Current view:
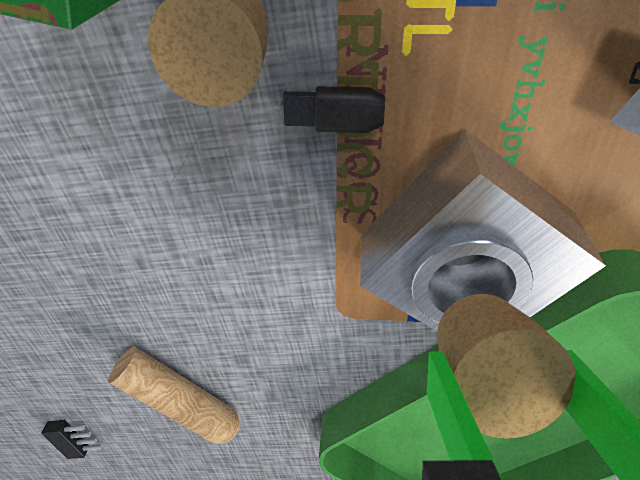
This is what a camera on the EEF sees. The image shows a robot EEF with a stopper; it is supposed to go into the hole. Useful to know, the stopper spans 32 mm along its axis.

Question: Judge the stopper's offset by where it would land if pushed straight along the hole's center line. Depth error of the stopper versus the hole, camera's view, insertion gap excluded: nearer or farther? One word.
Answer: nearer
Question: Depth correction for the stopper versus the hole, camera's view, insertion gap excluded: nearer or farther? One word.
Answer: farther
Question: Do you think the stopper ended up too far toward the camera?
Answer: Yes
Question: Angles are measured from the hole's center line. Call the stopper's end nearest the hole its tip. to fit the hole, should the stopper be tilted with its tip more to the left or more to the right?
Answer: right
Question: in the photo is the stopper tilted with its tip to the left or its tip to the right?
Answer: left
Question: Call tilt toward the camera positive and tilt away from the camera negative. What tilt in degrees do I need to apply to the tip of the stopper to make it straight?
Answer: +18.5°
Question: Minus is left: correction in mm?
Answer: 1 mm
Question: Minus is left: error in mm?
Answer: -1 mm
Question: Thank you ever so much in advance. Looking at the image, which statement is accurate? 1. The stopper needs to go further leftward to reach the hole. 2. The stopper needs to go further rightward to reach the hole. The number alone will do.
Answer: 2
